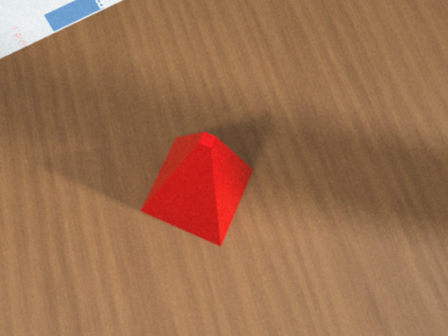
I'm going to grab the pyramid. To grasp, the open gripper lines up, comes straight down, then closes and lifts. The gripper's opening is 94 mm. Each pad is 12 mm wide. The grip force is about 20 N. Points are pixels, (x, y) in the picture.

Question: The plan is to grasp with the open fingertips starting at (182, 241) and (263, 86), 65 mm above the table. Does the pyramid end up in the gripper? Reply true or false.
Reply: true
